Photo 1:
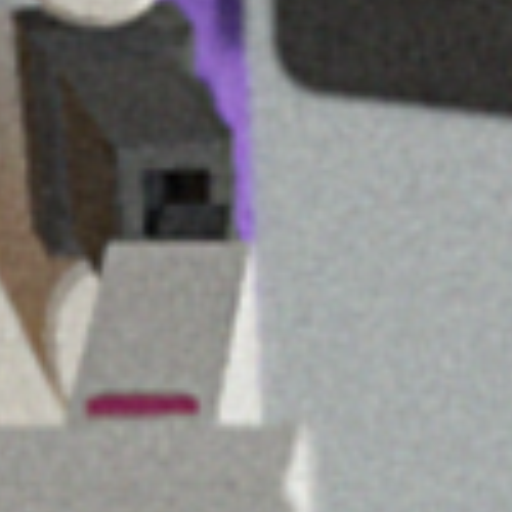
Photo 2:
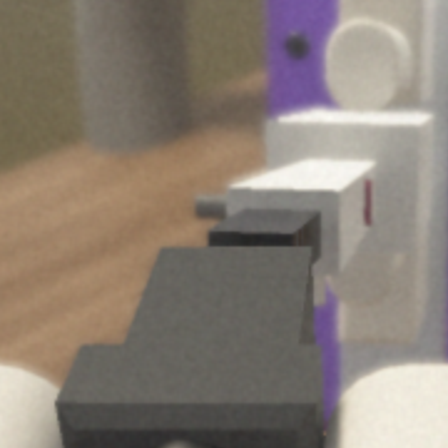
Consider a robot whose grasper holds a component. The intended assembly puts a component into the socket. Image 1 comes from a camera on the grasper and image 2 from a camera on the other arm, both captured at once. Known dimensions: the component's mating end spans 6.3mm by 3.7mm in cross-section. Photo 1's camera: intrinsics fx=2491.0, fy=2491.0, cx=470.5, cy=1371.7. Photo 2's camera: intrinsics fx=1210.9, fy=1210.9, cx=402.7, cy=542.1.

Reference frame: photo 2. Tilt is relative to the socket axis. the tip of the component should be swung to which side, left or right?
right
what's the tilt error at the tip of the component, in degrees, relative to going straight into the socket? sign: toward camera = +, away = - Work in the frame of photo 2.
+14°
